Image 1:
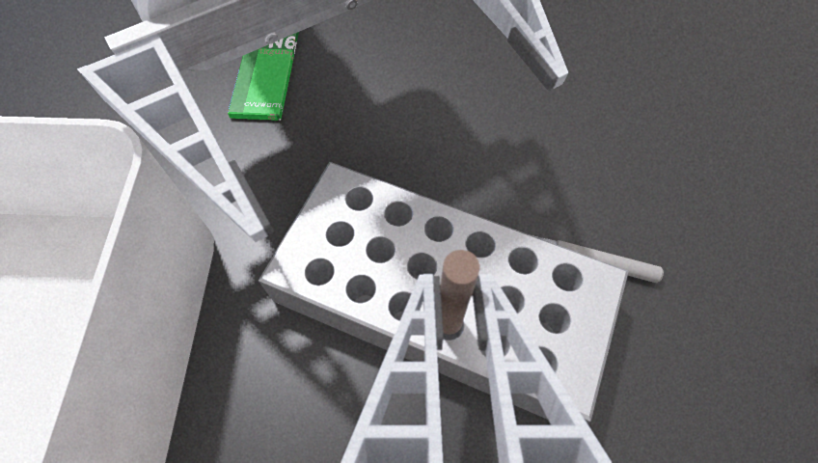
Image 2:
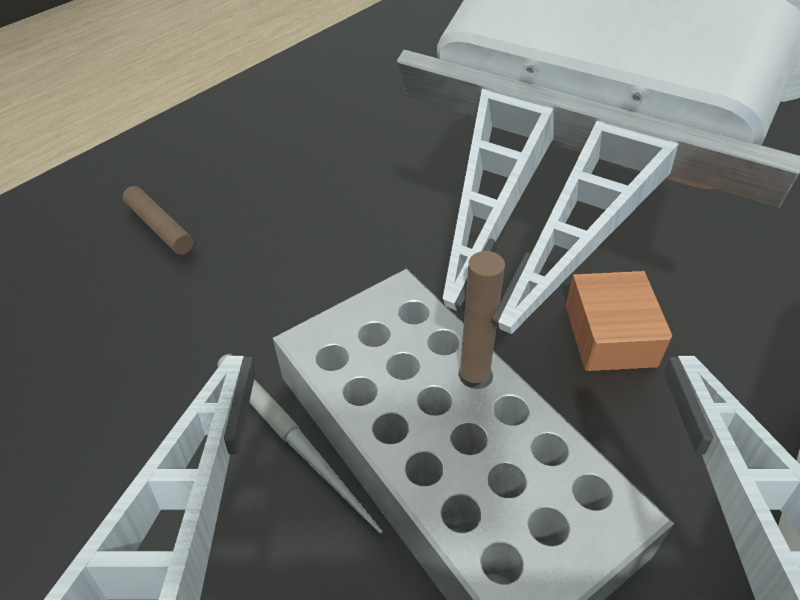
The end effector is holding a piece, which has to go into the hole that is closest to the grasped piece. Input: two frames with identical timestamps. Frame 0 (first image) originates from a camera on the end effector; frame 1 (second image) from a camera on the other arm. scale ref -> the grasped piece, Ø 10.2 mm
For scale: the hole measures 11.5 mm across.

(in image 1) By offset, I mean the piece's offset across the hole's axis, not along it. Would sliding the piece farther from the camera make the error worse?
Yes
